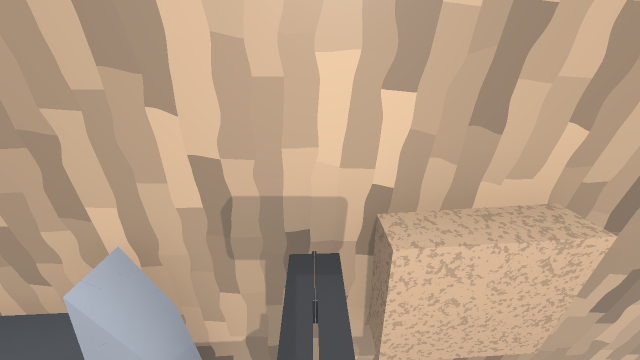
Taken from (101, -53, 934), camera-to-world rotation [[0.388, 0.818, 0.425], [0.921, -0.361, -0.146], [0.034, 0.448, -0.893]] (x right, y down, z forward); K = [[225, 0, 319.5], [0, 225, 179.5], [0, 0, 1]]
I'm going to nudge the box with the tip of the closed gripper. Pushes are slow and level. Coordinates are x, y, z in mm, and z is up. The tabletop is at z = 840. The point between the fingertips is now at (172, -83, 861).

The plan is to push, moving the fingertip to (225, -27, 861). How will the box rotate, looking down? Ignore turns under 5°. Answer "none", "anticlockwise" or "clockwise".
none

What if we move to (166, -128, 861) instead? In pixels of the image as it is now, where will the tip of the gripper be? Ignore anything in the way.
(217, 282)

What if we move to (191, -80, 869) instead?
(337, 301)

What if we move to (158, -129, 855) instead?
(210, 262)
